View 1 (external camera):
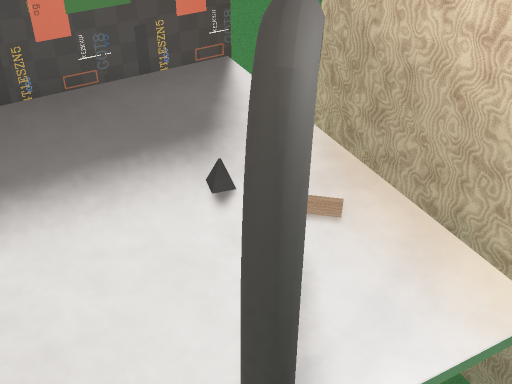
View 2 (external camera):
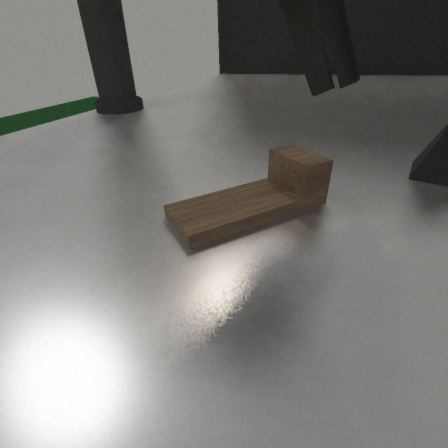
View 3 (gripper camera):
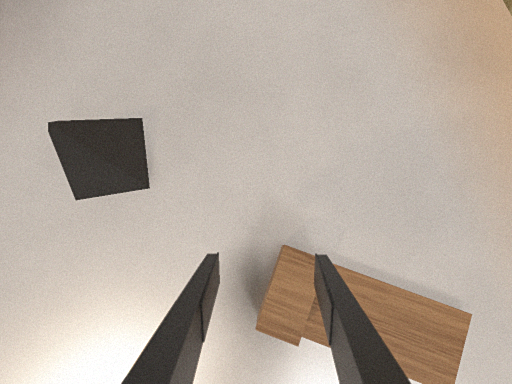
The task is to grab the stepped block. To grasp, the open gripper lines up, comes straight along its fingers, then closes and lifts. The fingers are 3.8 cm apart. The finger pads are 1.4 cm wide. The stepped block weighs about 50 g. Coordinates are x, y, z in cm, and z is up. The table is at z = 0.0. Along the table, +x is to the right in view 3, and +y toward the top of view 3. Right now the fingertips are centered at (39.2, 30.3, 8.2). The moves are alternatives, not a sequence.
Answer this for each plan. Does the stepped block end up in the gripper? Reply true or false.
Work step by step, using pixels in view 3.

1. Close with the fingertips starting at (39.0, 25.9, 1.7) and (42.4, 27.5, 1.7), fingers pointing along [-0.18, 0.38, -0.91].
Open fingertips: (263, 340) and (322, 310)
Their height above the table: 1.7 cm
Way in: clear.
The fingers overlap it by 1.9 cm from their tips.
They only catch its edge, so the first finger pushes it aside.
Answer: false

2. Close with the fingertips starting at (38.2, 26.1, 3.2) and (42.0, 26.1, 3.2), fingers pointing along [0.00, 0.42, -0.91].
Open fingertips: (248, 343) and (321, 344)
Their height above the table: 3.2 cm
Way in: clear.
The fingers overlap it by 0.3 cm from their tips.
They only catch its edge, so the first finger pushes it aside.
Answer: false

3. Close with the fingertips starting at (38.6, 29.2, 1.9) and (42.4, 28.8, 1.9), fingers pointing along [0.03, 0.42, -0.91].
Open fingertips: (256, 281) and (322, 287)
Their height above the table: 1.9 cm
Way in: clear.
The fingers overlap it by 2.1 cm from their tips.
Width at the pads: 2.9 cm
Once gripped, the pads press on it head-on.
Weight: about 50 g
Center of mass: (338, 307)
The pads can hold that.
Answer: true
